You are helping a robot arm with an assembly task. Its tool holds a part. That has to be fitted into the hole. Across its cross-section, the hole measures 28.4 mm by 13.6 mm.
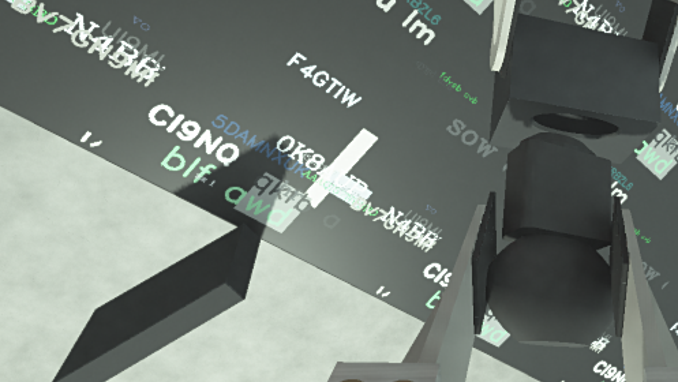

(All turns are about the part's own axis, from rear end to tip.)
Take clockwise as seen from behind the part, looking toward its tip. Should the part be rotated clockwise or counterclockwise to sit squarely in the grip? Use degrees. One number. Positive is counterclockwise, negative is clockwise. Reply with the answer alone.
30

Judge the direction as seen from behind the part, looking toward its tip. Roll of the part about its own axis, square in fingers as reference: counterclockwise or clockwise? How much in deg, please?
30 degrees clockwise
